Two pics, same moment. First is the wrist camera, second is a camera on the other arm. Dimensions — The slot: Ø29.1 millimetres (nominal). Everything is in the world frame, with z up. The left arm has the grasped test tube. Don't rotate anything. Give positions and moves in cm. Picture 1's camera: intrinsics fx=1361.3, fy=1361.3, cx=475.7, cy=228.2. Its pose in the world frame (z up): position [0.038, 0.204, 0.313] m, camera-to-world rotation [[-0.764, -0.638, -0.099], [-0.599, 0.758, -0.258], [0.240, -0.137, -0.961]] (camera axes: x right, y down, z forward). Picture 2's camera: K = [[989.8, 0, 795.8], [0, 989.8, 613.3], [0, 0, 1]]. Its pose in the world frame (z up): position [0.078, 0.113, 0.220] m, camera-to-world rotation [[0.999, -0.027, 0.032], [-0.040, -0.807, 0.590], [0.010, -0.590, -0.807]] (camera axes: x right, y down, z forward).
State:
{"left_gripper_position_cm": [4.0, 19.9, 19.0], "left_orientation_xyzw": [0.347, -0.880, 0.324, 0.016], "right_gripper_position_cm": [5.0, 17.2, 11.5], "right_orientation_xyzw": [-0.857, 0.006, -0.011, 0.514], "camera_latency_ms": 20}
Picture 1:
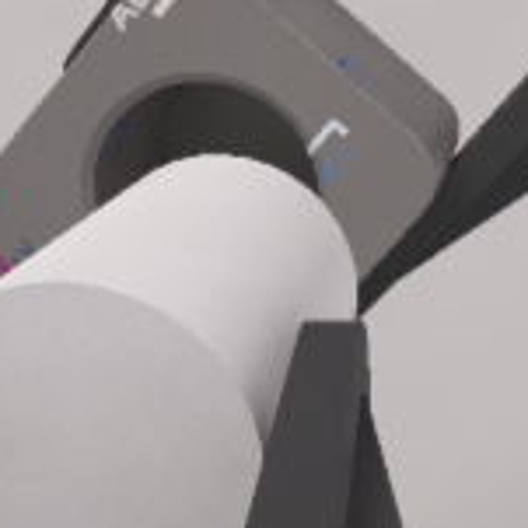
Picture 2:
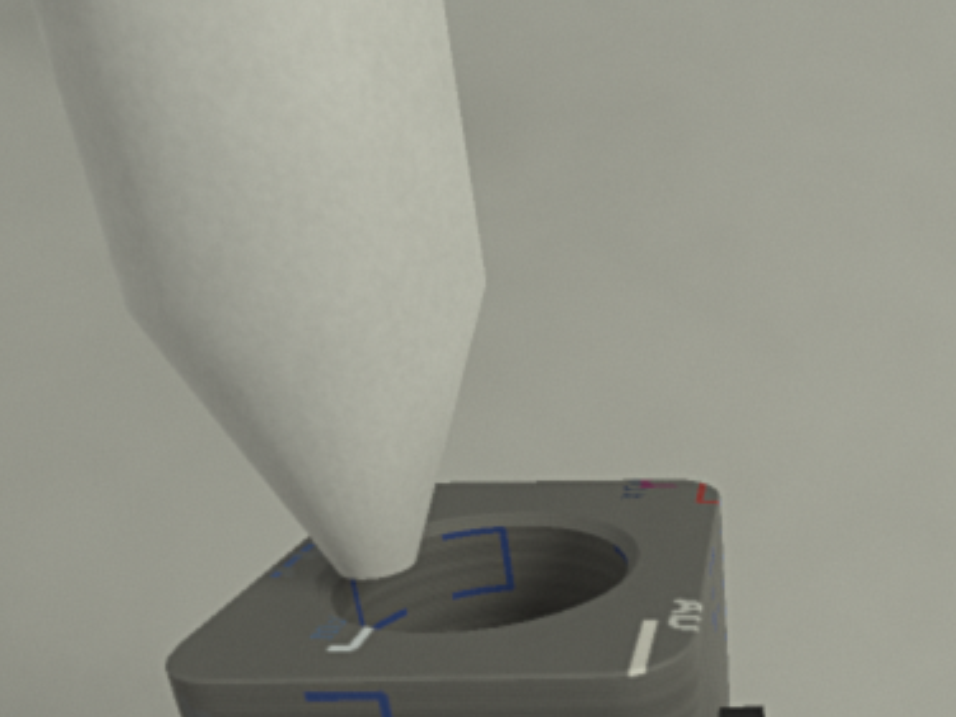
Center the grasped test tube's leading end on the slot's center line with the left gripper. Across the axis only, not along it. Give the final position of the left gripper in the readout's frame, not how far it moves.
[4.9, 20.2, 18.8]

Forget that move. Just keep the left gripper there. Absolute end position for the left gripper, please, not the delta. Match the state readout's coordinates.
[4.0, 19.9, 19.0]
